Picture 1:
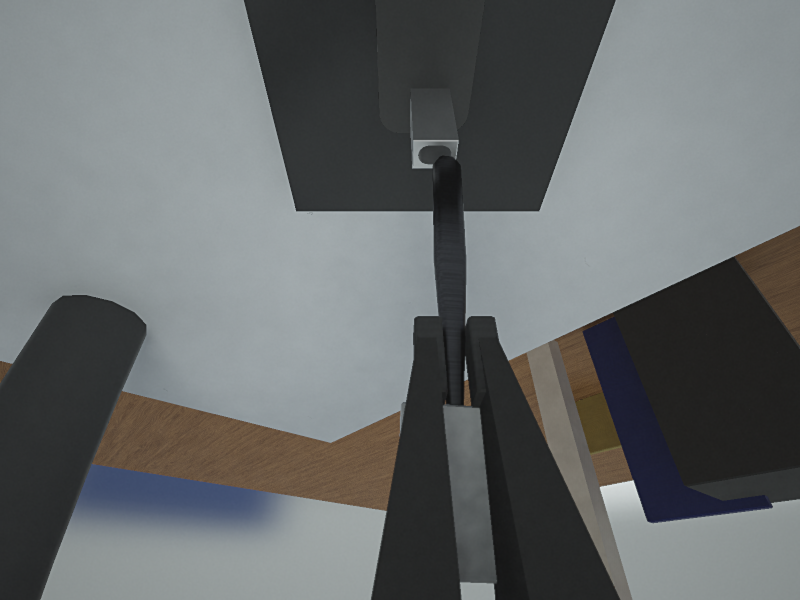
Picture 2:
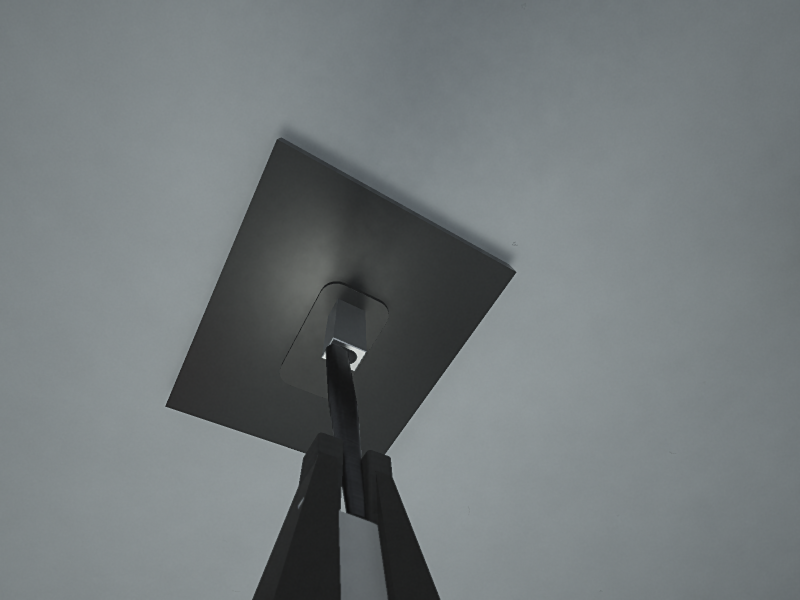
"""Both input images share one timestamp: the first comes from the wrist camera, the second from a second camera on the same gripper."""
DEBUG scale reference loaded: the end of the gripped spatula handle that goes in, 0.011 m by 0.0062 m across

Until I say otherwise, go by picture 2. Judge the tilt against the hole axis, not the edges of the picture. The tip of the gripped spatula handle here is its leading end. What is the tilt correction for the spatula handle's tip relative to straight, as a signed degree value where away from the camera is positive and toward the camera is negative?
-8°
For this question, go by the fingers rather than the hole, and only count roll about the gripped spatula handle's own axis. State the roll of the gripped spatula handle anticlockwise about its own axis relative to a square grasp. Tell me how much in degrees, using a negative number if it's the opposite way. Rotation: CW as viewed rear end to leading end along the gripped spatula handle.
-6
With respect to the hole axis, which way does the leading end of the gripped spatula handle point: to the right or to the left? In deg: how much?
left, 5 deg
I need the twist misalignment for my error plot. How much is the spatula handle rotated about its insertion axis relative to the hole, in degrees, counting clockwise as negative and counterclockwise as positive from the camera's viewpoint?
-6°
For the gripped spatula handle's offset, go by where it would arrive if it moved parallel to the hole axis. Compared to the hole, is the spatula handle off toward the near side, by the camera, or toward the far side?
Toward the near side, 3.4 mm.
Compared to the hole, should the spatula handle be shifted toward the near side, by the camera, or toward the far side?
Toward the far side, 3.4 mm.
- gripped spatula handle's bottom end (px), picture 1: (446, 159)
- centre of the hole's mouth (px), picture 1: (434, 155)
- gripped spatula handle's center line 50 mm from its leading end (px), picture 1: (450, 267)
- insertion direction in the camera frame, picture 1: [0.00, -0.79, 0.61]
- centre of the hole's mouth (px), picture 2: (344, 355)
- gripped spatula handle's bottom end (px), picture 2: (336, 349)
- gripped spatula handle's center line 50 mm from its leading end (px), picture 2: (343, 411)
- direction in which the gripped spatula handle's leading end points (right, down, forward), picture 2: [-0.19, -0.31, 0.93]
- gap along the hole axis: 0.5 mm
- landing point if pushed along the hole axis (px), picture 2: (336, 348)
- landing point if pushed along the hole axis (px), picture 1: (446, 159)
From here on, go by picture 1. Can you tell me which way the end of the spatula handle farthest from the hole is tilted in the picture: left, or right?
Left
